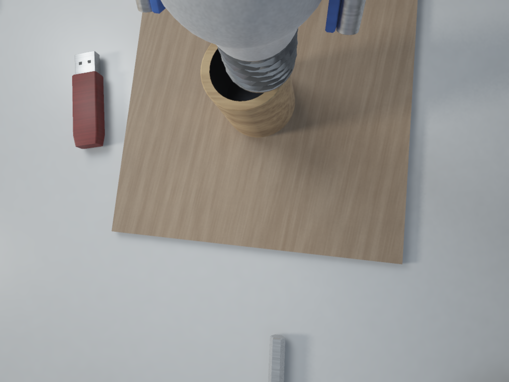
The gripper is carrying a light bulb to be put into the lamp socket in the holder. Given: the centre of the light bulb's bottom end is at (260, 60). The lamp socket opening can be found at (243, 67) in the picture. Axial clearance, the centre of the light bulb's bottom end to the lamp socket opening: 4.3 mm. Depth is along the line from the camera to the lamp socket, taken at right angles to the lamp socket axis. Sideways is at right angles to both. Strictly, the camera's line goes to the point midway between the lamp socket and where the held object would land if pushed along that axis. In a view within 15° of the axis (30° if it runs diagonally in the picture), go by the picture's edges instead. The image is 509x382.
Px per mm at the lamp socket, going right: 2.7
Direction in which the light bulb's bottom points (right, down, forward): [0.10, 0.10, 0.99]
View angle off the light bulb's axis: 26°
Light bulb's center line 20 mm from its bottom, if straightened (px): (249, 28)
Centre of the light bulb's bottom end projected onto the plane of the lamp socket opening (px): (262, 65)
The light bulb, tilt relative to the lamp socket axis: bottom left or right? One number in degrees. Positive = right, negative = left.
-4
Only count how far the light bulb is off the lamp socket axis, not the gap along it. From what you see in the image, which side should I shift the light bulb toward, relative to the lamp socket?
The left
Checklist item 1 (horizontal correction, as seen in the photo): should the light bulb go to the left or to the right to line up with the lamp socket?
Left
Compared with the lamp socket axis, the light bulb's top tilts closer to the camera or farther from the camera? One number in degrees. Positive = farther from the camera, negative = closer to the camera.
-3
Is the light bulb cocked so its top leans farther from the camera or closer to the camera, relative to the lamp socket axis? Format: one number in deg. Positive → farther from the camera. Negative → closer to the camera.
-3
